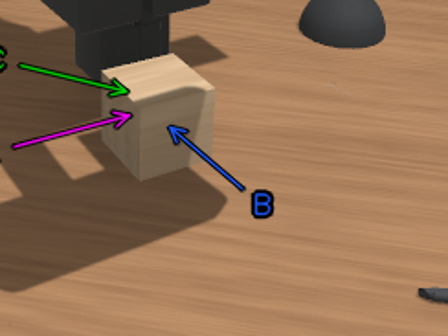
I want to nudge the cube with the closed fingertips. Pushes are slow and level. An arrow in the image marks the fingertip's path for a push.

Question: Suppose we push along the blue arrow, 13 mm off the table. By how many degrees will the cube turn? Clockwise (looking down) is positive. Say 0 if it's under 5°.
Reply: 0
